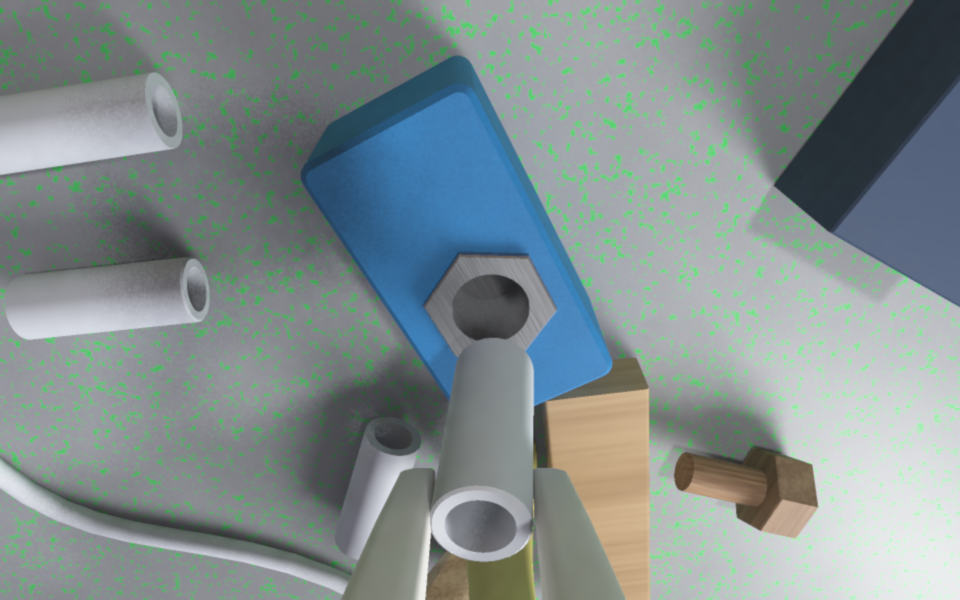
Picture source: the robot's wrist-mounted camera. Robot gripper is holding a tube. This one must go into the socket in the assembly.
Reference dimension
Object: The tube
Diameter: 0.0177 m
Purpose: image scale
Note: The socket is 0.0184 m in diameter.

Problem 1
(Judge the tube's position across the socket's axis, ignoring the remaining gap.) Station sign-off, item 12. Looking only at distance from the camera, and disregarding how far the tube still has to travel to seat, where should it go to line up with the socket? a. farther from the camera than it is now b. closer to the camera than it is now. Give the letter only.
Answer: b
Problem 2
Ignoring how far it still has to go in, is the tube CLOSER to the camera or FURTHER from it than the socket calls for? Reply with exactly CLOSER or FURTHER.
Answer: FURTHER
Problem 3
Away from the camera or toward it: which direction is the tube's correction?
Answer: Toward the camera.
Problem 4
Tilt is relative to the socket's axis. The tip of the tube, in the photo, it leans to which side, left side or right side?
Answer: right
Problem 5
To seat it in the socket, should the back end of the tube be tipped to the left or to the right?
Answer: right
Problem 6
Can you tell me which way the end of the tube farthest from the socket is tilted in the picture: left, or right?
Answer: Left
